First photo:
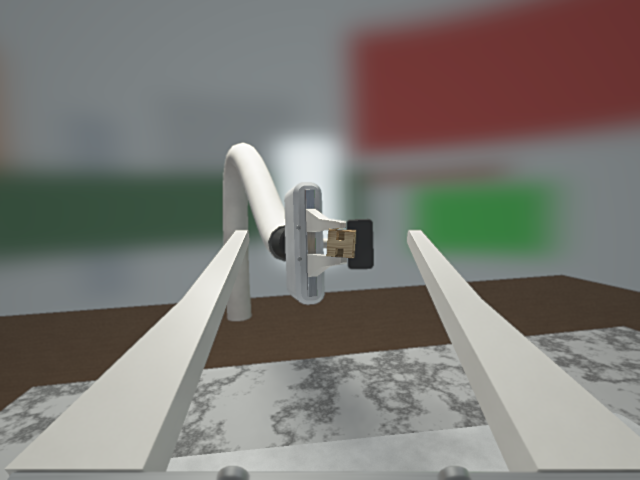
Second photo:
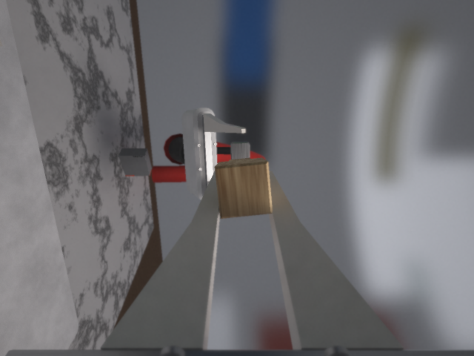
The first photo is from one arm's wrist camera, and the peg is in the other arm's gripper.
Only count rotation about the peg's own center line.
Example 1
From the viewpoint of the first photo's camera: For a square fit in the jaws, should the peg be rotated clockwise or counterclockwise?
Counterclockwise
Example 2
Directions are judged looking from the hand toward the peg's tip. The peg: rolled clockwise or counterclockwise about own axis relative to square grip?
Counterclockwise
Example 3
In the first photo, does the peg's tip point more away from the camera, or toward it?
Toward
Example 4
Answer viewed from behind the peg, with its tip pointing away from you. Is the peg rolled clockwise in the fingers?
No
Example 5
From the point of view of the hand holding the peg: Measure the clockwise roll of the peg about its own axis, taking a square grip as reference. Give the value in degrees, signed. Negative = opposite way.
-5.9
